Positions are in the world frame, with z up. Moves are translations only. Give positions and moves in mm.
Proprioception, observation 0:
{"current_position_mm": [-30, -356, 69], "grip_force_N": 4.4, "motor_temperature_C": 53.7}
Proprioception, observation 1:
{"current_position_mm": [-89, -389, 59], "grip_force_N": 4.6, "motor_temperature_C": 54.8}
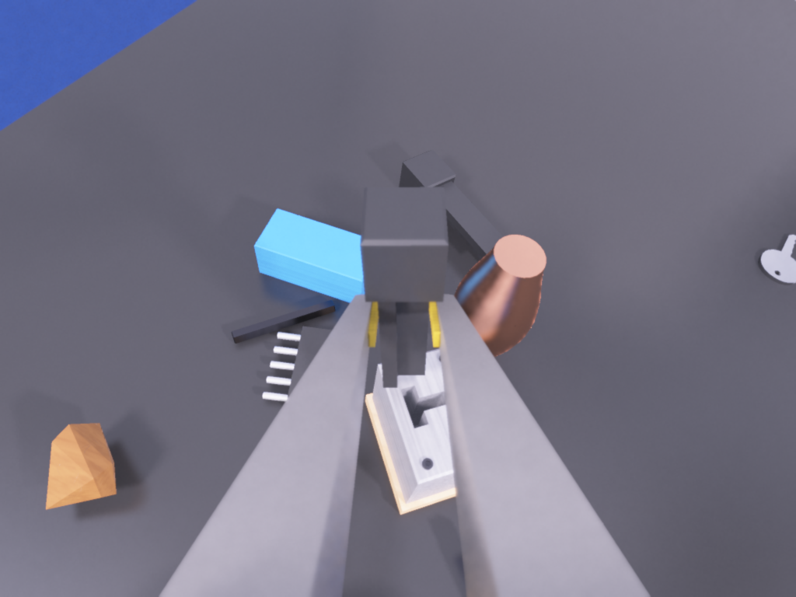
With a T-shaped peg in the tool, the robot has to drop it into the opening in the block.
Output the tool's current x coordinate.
-89 mm

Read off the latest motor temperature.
54.8 C

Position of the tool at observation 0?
[-30, -356, 69]
